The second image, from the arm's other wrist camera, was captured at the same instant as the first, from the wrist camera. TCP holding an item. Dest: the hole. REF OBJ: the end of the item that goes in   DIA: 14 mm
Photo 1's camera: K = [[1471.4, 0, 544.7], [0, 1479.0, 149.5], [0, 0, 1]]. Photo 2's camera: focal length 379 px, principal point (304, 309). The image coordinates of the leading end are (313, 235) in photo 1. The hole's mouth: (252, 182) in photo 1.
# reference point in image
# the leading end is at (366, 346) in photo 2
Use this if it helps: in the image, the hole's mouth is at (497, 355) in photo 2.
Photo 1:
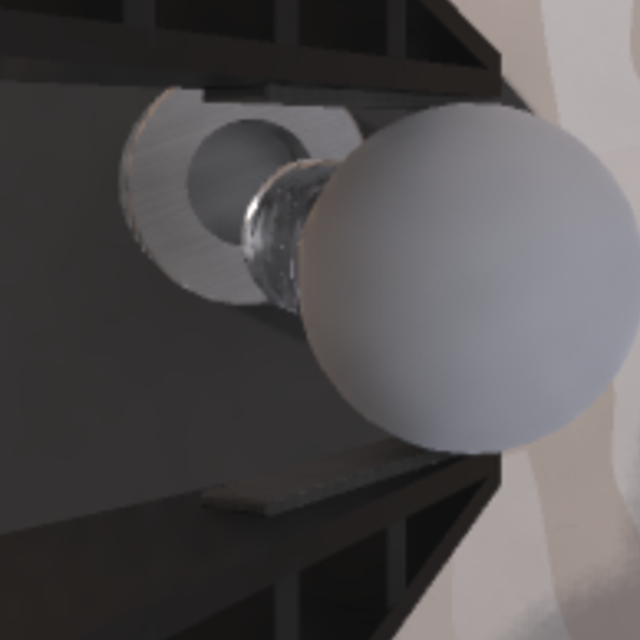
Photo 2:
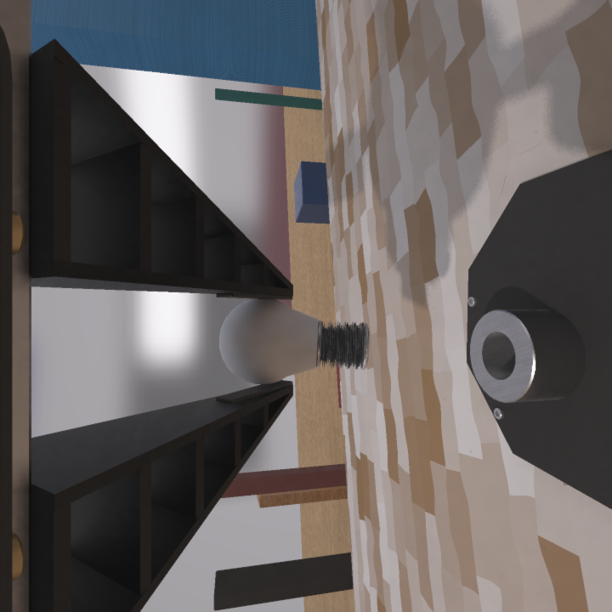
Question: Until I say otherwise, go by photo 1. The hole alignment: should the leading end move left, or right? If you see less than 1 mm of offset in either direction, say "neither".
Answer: neither

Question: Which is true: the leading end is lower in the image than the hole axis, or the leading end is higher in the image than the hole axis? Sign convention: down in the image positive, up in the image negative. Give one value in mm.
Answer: 4

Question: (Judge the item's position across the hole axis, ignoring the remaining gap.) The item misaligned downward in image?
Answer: Yes
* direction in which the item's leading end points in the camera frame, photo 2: [1.00, 0.05, -0.03]
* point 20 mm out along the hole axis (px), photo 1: (277, 185)
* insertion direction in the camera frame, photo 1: [-0.32, 0.01, 0.95]
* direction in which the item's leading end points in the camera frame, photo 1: [-0.52, -0.05, 0.85]
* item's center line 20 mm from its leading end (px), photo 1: (413, 261)
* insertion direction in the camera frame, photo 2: [0.98, -0.01, 0.20]
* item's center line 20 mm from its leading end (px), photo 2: (296, 342)

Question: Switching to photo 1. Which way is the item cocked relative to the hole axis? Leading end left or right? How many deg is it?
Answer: 13° left

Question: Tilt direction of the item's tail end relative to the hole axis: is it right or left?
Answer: right
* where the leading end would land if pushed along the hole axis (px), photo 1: (250, 217)
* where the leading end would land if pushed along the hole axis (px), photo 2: (498, 342)

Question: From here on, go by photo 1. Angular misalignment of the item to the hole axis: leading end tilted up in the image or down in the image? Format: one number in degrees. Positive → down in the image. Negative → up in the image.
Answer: -3

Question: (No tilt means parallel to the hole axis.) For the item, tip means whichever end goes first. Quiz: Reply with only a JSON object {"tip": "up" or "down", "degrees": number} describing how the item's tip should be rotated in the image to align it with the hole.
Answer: {"tip": "down", "degrees": 3}
